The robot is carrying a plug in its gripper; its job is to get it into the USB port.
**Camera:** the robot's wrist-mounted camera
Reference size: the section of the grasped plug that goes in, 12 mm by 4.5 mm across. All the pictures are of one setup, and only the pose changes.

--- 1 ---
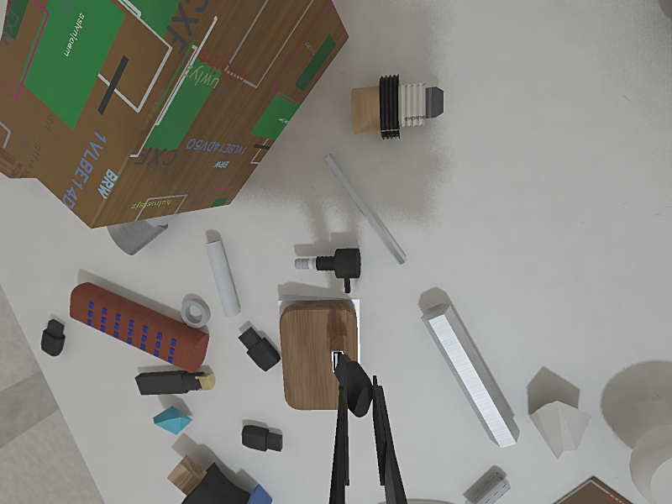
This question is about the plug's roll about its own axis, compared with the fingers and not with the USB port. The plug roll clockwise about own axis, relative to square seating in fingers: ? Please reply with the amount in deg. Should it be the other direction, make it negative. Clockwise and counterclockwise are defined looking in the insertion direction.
+19.7

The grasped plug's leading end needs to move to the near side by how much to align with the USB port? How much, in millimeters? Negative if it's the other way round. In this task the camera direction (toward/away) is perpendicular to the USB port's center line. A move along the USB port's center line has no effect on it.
-4.7

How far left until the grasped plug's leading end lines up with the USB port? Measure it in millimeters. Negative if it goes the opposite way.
+1.6

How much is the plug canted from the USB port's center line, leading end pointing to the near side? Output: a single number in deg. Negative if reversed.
+1.0

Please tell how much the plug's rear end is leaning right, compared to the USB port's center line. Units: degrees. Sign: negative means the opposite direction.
+20.3

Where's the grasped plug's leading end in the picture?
(340, 363)

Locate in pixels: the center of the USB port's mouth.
(337, 361)

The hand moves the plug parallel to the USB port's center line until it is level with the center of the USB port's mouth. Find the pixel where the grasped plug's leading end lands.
(340, 354)

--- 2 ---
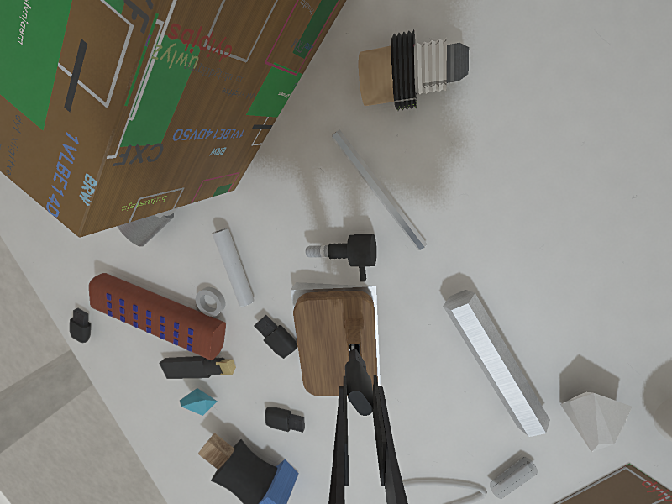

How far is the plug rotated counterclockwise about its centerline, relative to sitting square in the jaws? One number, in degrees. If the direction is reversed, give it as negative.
+28.9

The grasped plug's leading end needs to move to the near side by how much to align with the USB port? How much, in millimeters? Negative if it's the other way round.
+0.7

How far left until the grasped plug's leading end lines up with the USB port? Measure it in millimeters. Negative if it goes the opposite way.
+1.3

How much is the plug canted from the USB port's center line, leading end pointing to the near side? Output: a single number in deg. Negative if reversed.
+1.4

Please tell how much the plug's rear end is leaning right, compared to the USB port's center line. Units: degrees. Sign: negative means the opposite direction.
+3.1

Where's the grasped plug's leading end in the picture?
(357, 357)

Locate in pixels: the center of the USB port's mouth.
(354, 354)

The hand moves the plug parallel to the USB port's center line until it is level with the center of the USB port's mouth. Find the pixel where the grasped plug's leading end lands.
(357, 355)

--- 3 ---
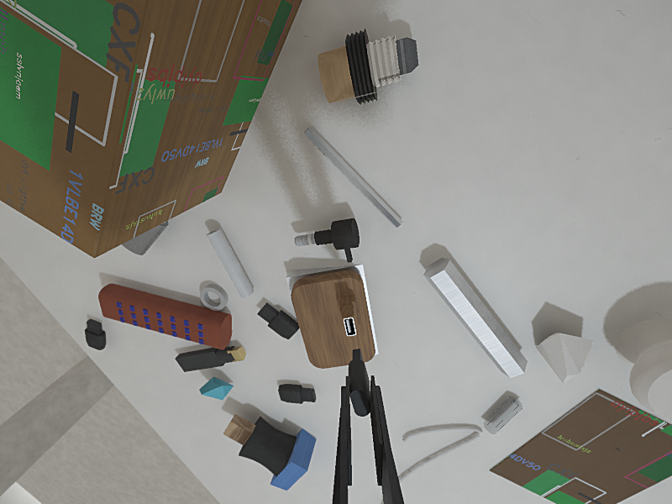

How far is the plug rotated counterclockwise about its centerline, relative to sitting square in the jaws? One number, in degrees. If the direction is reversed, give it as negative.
+12.7

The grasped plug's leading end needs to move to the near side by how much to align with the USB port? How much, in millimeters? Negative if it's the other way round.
+1.2

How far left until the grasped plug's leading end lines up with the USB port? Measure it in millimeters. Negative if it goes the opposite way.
+3.7

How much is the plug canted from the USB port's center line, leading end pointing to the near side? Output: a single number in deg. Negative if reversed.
-3.2

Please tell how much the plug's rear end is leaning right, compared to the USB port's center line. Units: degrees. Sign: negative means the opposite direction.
-2.0

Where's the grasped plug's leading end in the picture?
(358, 357)

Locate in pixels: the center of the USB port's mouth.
(350, 326)

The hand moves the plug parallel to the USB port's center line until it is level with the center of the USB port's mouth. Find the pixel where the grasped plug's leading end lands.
(356, 328)

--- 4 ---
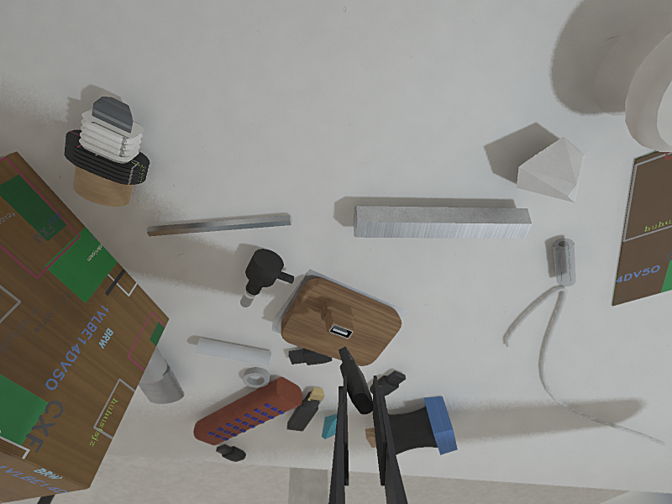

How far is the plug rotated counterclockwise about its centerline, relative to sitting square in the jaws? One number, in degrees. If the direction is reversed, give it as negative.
+23.9

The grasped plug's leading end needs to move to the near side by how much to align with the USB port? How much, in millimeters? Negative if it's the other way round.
+3.3

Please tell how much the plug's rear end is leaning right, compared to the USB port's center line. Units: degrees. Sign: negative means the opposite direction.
+3.2

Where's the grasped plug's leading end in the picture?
(346, 354)

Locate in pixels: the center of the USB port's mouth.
(341, 331)

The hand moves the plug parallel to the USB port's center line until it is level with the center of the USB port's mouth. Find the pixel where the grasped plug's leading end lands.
(341, 336)

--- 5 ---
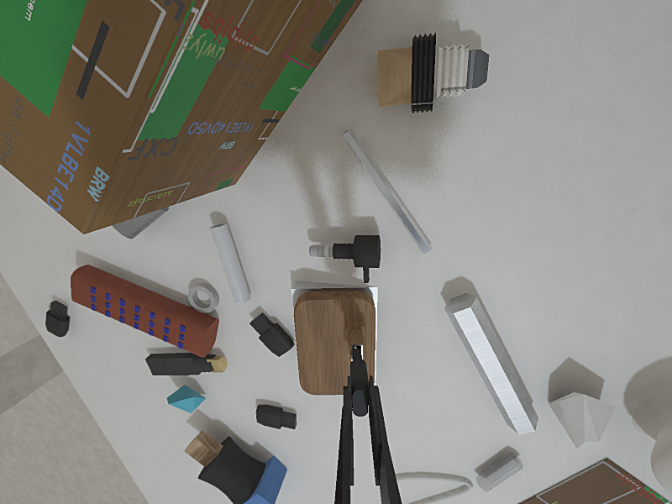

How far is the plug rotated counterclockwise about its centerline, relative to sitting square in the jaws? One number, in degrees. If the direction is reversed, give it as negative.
0.0

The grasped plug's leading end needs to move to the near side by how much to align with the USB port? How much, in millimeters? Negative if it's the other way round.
0.0

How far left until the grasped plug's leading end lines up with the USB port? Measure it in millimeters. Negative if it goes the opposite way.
0.0

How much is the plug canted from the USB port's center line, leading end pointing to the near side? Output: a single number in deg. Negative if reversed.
0.0

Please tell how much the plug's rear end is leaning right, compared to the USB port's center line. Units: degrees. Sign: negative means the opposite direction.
0.0

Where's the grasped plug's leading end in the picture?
(357, 357)

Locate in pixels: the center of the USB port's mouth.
(356, 355)

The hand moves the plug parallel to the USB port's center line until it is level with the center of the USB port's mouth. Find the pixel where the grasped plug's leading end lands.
(356, 355)

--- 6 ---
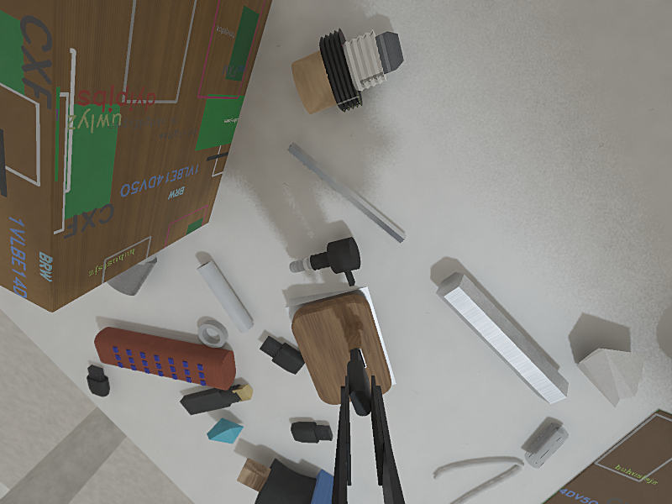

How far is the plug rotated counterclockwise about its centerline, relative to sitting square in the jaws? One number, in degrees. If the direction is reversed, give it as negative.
+16.4

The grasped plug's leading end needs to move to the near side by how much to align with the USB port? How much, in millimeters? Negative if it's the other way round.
-1.6

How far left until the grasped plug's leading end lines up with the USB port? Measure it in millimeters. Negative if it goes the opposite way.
-0.7

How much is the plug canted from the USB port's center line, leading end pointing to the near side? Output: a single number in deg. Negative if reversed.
+0.3

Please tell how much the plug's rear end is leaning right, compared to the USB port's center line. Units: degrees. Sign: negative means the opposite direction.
+0.1

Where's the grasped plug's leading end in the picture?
(356, 357)

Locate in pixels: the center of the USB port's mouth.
(358, 359)

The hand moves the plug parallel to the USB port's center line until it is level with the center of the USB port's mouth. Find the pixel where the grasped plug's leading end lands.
(356, 356)

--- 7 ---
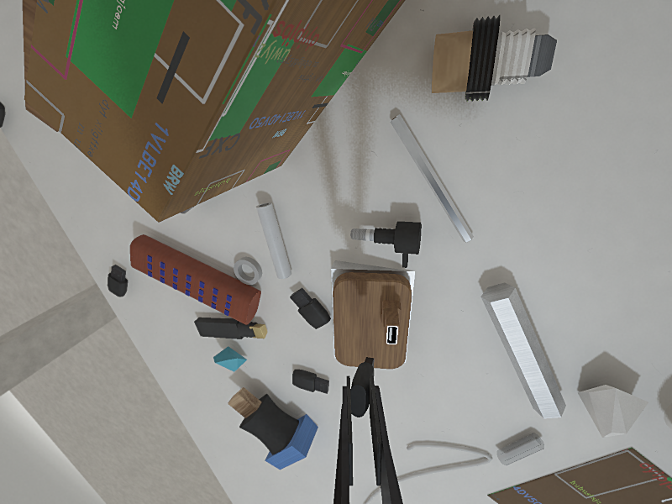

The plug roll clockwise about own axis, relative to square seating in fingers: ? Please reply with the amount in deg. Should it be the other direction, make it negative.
+3.0

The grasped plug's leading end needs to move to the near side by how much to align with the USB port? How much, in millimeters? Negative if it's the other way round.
+6.9

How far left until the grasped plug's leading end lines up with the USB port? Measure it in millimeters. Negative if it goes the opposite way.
-13.1

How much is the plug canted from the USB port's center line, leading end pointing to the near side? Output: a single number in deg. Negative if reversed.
-18.7

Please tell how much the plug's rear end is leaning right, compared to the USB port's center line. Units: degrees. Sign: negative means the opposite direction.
-8.4

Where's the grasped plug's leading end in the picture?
(369, 367)

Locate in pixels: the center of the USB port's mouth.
(392, 335)

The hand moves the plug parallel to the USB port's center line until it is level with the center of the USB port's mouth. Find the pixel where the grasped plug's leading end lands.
(370, 343)
